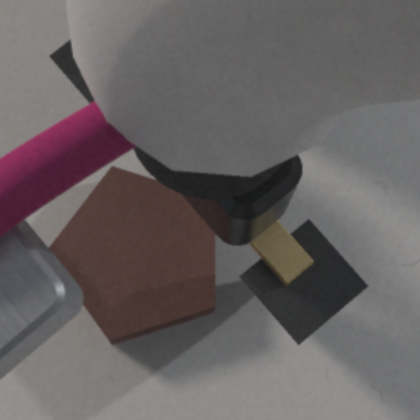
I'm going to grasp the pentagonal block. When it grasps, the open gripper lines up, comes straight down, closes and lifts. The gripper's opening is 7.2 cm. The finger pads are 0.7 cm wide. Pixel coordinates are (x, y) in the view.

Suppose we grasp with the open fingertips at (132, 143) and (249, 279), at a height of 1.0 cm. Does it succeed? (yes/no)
no
